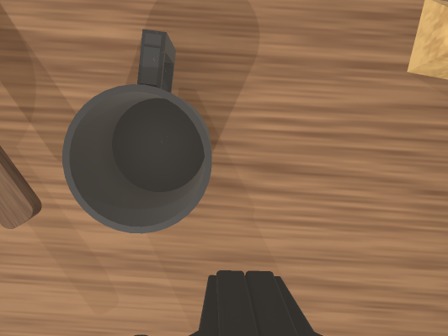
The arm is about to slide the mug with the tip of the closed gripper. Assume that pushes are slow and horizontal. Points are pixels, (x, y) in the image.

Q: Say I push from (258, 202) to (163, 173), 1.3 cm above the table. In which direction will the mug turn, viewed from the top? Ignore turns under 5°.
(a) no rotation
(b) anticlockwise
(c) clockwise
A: c

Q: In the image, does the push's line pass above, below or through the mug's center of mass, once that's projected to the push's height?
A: Below it

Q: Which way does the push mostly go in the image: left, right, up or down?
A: left
